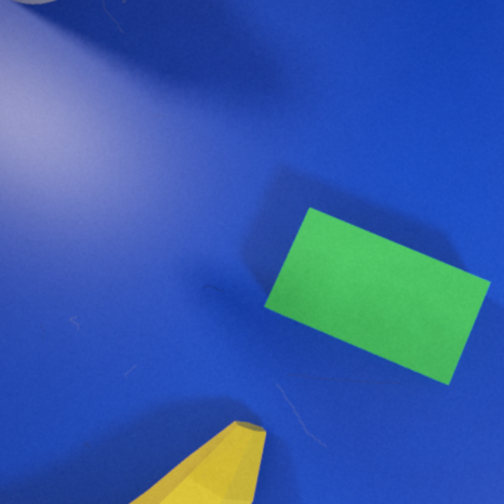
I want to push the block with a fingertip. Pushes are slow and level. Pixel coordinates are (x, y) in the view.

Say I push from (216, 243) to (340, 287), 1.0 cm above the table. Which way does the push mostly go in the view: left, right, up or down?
right

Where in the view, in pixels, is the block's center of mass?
(379, 299)

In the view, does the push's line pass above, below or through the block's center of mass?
Through it

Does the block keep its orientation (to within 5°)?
Yes.
